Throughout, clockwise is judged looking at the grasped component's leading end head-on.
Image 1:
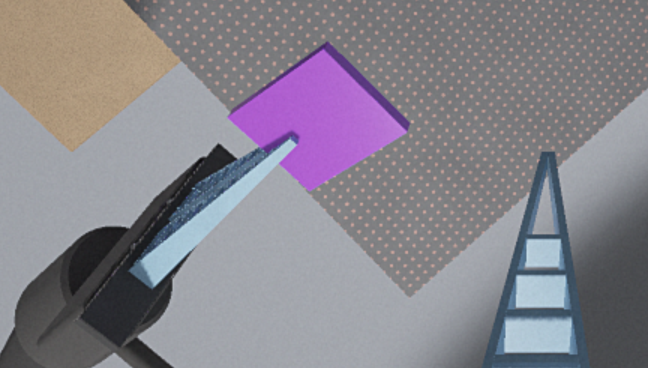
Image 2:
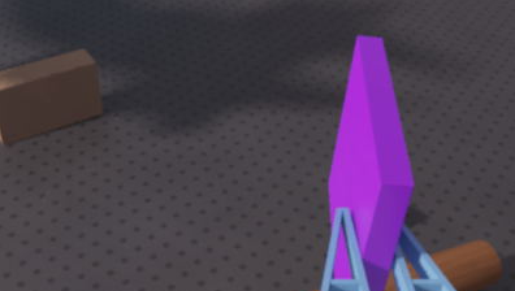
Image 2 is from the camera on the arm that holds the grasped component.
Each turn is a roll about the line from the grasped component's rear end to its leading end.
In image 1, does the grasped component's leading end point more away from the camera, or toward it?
Toward
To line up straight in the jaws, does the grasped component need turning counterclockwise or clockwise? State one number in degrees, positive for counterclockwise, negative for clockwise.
-5
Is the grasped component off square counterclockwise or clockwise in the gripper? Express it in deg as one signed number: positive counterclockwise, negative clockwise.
5
